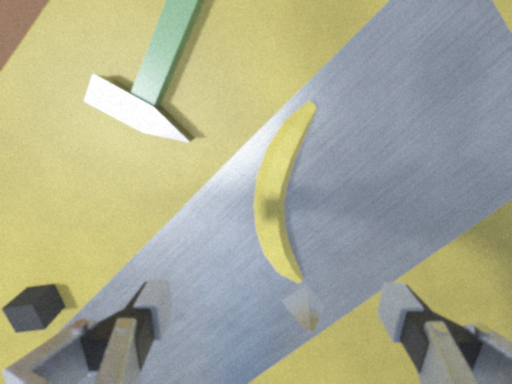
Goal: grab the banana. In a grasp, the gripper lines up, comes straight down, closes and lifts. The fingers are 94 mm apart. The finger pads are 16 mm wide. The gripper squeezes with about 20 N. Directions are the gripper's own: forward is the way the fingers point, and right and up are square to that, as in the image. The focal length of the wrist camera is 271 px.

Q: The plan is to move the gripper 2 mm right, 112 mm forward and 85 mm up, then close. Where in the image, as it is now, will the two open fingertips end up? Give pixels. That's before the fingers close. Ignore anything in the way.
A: (207, 94) and (335, 96)

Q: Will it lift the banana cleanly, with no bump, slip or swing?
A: No.

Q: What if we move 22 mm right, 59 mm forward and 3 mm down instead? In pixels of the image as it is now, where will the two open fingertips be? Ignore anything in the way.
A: (231, 237) and (373, 238)

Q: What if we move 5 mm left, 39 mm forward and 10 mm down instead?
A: (183, 263) and (340, 265)

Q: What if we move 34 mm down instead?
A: (177, 351) and (368, 353)

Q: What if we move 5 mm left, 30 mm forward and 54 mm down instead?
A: (185, 332) and (335, 333)

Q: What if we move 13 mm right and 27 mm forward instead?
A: (210, 261) and (382, 263)

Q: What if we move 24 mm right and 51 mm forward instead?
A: (233, 239) and (383, 241)

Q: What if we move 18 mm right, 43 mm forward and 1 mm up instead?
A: (222, 244) and (378, 246)
